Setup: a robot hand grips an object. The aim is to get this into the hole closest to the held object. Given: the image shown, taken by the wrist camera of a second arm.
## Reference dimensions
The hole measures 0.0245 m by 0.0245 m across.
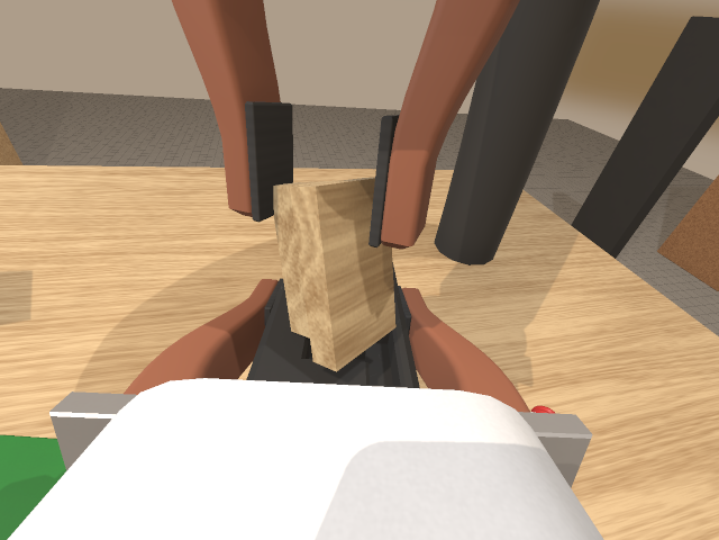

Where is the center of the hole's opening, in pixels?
(352, 346)

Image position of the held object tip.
(333, 335)

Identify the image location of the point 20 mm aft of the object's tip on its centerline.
(325, 264)

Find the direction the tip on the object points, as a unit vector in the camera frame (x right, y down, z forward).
[0.08, 0.95, 0.29]

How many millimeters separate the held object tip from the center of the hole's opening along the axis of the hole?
4 mm

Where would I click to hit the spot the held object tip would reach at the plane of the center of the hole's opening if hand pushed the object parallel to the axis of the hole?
(333, 344)

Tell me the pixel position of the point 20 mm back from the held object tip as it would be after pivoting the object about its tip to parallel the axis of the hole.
(337, 271)

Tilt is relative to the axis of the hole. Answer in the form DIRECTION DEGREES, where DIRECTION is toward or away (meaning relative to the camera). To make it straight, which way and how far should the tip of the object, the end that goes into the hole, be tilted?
away 12

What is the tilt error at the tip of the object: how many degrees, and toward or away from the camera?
12° toward the camera

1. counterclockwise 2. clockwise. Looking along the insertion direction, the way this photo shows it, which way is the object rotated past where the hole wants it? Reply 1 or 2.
2

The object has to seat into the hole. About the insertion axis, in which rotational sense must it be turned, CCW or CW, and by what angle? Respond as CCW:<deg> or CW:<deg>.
CCW:40

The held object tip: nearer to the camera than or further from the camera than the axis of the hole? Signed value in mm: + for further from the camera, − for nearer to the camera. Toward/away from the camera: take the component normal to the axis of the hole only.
0

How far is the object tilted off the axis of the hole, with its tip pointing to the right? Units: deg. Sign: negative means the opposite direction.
9

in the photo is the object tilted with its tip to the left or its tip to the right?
right

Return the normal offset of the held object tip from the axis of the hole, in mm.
5
